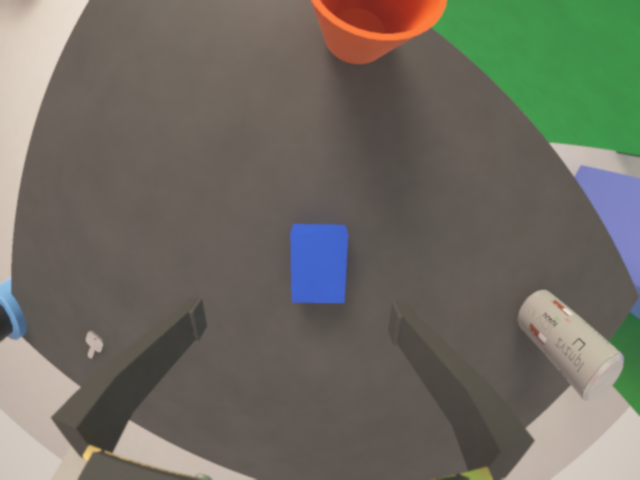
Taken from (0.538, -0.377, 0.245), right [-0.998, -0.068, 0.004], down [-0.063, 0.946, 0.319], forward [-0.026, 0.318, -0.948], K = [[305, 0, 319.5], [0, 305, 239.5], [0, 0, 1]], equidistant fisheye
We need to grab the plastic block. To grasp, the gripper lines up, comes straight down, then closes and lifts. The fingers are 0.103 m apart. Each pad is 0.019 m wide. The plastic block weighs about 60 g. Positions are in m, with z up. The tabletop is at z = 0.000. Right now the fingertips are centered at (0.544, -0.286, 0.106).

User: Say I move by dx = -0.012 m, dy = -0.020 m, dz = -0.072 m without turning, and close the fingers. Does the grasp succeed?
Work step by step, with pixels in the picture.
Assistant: Open fingertips: (251, 239) and (389, 240)
Their height above the table: 0.034 m
Way in: clear.
Between the pads: nothing. They close 0.008 m short of it.
Answer: No.
